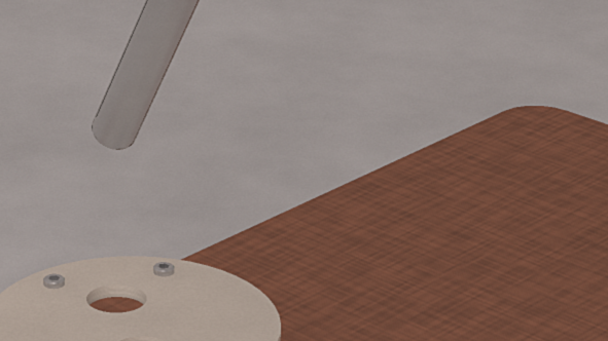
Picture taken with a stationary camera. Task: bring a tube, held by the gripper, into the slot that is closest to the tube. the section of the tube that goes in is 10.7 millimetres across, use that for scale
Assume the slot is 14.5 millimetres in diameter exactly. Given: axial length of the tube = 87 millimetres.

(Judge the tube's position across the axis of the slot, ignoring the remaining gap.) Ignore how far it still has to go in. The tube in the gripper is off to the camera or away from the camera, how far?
To the camera, 3.3 mm.
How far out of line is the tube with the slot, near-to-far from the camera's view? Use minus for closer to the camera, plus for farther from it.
-3.3 mm
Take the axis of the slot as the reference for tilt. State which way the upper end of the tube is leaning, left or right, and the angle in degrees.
Right, 18 degrees
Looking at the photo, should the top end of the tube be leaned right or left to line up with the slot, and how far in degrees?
Left, 18°
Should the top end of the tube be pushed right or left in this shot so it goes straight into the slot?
Left.
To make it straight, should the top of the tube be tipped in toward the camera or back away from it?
It should be tipped 22 degrees back away from the camera.
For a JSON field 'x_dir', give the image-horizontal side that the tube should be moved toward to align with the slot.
right
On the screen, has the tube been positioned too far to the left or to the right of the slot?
It has been positioned too far to the left.
